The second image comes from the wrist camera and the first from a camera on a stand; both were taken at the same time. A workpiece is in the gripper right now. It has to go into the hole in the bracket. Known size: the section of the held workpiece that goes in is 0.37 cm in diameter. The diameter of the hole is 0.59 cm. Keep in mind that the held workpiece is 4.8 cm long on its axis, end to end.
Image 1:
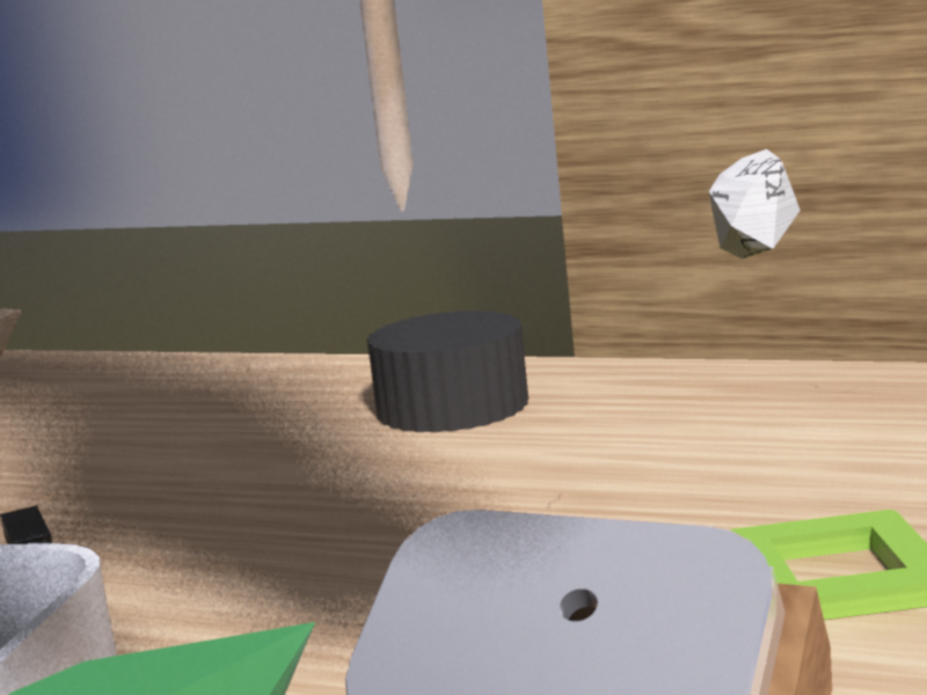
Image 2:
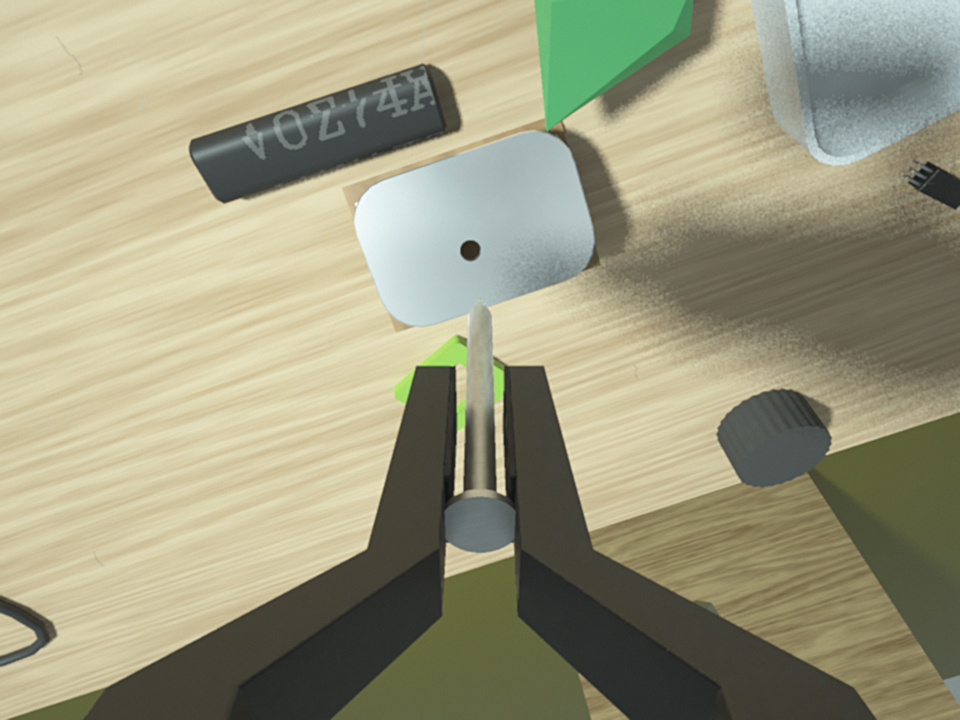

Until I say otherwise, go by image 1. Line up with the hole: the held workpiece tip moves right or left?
Right
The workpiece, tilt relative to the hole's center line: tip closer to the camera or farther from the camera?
Closer
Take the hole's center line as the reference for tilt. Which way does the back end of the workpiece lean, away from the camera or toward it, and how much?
Away from the camera, 9 degrees.
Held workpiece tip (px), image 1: (402, 210)
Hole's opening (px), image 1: (578, 604)
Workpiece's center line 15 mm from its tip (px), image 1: (387, 84)
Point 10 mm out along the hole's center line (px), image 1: (561, 564)
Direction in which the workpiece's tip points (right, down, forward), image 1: [0.09, 0.86, 0.50]
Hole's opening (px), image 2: (470, 250)
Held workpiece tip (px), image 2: (480, 300)
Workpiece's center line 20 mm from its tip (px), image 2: (480, 369)
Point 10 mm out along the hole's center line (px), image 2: (471, 255)
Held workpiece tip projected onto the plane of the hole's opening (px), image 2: (470, 247)
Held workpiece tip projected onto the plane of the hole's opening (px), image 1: (574, 609)
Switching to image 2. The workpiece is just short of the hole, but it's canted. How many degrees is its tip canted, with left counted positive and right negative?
-2°
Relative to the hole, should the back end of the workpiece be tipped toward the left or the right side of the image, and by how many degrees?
Toward the right side, 2 degrees
